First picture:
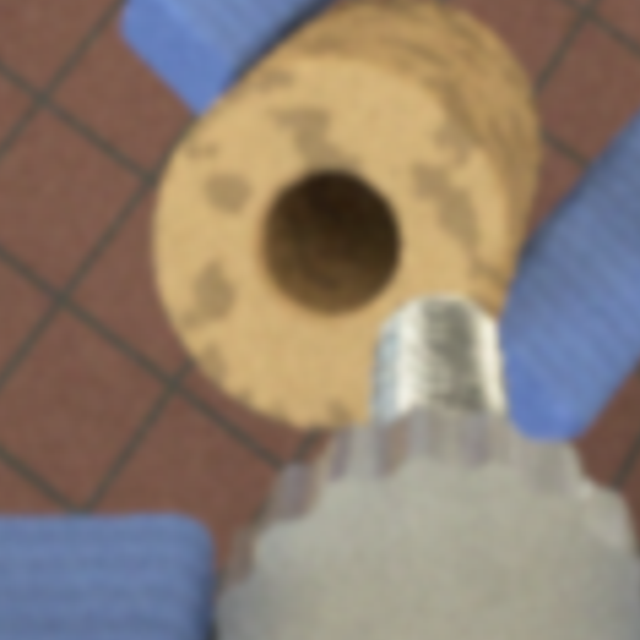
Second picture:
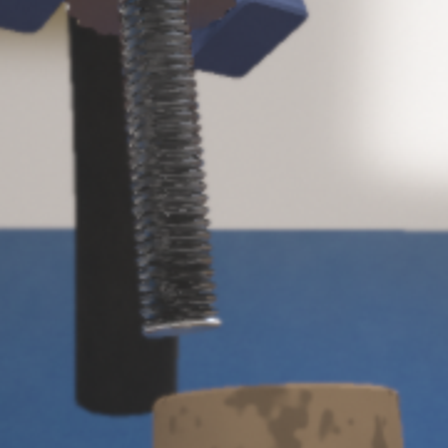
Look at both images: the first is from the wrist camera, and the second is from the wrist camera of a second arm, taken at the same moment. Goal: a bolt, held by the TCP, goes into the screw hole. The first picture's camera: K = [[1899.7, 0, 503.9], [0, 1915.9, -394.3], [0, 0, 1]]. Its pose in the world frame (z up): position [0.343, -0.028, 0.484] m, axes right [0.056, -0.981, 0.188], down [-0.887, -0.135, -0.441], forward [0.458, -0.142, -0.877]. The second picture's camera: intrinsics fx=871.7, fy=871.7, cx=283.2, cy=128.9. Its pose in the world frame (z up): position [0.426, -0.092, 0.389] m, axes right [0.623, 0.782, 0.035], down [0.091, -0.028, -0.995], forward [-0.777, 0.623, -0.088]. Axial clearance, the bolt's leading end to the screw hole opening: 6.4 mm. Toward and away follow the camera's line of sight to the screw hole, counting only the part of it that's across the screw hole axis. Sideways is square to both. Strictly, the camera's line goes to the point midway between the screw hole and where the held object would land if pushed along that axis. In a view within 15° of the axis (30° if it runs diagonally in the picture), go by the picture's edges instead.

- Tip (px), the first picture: (438, 356)
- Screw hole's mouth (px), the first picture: (330, 245)
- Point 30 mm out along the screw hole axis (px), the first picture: (225, 410)
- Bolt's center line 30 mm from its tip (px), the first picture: (438, 574)
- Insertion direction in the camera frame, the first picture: [0.08, 0.06, 0.99]
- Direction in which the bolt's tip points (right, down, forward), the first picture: [-0.03, 0.06, 1.00]
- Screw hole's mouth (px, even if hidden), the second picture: (276, 397)
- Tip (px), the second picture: (182, 331)
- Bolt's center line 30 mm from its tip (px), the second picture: (157, 51)
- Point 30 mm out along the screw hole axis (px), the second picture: (266, 115)
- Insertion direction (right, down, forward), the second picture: [0.04, 0.92, -0.38]
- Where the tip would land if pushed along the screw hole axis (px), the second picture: (181, 399)
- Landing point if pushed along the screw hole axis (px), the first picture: (450, 323)

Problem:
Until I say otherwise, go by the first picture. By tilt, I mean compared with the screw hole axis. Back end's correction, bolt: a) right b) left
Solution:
b

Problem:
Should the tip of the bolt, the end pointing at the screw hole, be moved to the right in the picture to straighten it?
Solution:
Yes

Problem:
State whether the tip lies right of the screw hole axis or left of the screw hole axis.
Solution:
Right

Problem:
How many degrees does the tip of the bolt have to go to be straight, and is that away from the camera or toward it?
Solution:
3°, toward the camera
